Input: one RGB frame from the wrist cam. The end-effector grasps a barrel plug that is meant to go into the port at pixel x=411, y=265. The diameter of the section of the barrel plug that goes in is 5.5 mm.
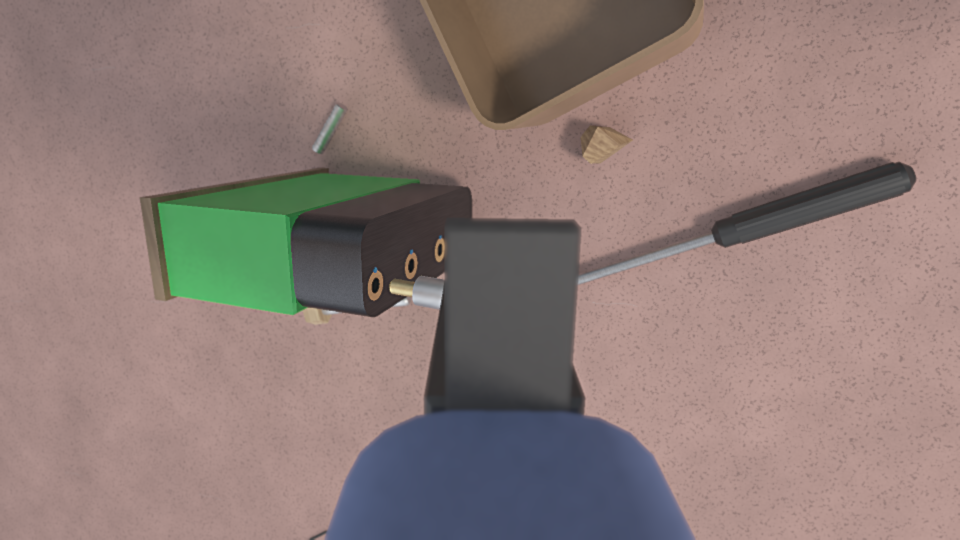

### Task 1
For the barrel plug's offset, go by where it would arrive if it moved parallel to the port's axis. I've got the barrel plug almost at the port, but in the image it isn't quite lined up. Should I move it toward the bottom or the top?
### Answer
top
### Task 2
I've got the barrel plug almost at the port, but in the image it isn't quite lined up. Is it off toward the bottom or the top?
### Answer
bottom
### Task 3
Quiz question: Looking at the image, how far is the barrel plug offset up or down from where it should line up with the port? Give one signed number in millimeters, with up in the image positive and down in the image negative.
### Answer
-9 mm
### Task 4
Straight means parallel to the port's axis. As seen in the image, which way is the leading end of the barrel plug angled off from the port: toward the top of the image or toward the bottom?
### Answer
top
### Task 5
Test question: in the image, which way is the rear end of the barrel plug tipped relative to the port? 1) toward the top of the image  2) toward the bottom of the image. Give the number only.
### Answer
2
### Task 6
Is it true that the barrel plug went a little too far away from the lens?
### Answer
No
